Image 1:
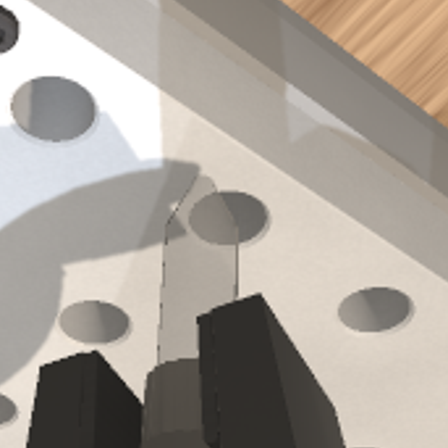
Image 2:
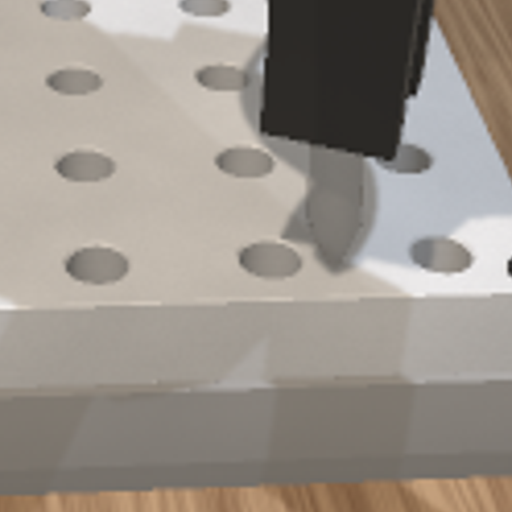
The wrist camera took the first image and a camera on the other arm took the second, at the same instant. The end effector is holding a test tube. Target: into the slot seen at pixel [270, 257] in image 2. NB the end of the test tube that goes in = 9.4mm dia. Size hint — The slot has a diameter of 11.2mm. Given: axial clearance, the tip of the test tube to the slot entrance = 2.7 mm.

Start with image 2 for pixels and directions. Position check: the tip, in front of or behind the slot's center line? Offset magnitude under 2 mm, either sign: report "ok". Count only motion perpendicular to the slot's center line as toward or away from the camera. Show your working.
Image 2: tip at (333, 263), slot at (270, 257)
Image 1: tip at (203, 180), slot at (227, 221)
Let g be the gap along the axis, d the offset away from image 2's camera, and s the offset to the right in image 2
s ≈ 11.1 mm
In image 2 it looks 0.1 mm out along the axis: 0.8 g + 0.6 d - 0.01 s = 0.1
In image 1 it looks -2.9 mm across the axis (right is positive): -0.86 d - 0.51 s = -2.9
Solving: g = 2.7 mm, d = -3.2 mm
Final answer: In front

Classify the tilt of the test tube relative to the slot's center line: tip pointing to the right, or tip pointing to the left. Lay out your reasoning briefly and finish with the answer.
Tip at (333, 263)
20 mm back along its center line: (336, 162)
If it were straight, that would be at (343, 170)
The difference has a component of 7.5 px to the left
At about 5.87 px/mm, that's 7.5 / 5.87 = 1.3 mm
Its back end leans asin(1.3 / 20) = 4° that way, so its tip points to the right
Final answer: Right

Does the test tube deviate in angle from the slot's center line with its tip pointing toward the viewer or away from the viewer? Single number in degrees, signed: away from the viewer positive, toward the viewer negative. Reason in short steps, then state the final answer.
If it were straight, the test tube would be seen about 53° from end-on
It's seen about 60° from end-on
Its back end leans 60 - 53 = 7° away from the viewer, so its tip points toward the viewer
Final answer: -7

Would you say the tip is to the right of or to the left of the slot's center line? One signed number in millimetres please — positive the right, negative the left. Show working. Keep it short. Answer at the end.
Tip at (333, 263), slot at (270, 257)
Gap along the axis ≈ 2.7 mm
Pushed straight in, it lands at (331, 275)
Its miss has a component of 62.3 px to the right
Scale that way ≈ 5.62 px/mm
Offset = 62.3 / 5.62 = 11.1 mm
Final answer: 11.1
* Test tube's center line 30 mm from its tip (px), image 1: (196, 381)
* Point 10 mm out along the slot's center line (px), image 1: (231, 275)
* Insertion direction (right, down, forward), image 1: [0.02, -0.67, 0.75]
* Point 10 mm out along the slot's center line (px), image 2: (274, 212)
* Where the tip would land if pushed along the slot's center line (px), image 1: (202, 166)
